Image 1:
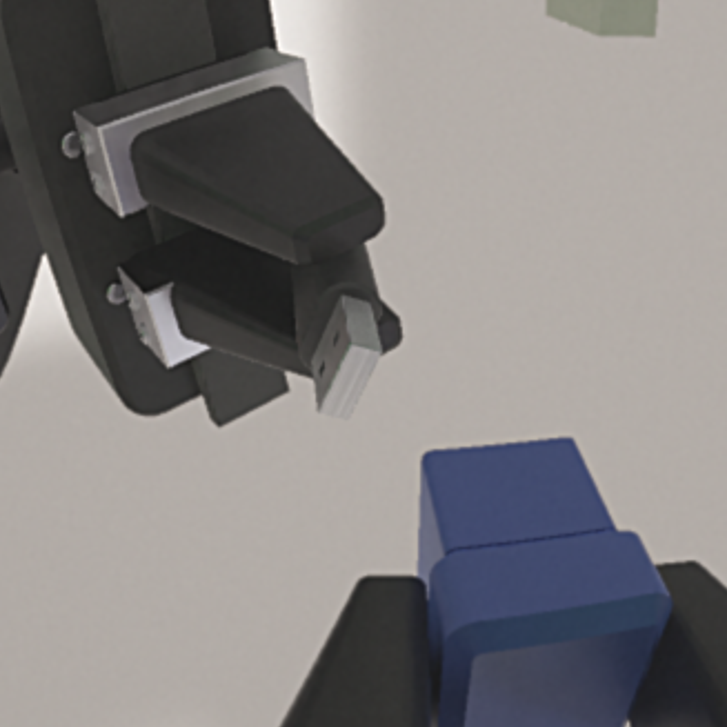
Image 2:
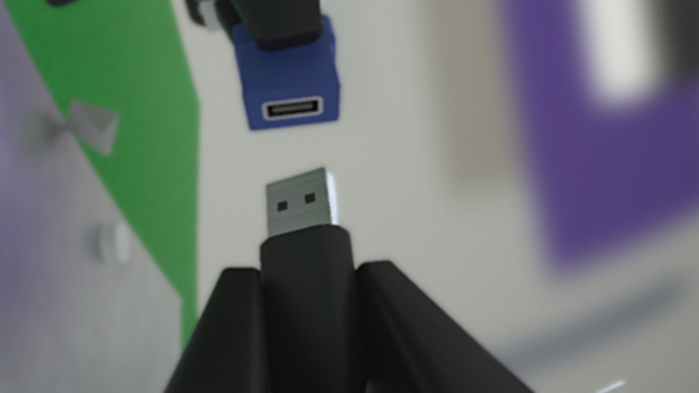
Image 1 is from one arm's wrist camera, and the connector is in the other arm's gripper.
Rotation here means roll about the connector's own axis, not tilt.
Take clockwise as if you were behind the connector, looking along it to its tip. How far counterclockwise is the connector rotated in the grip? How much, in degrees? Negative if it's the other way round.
+30.5
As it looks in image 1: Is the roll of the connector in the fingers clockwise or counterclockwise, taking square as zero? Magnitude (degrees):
30.5° clockwise
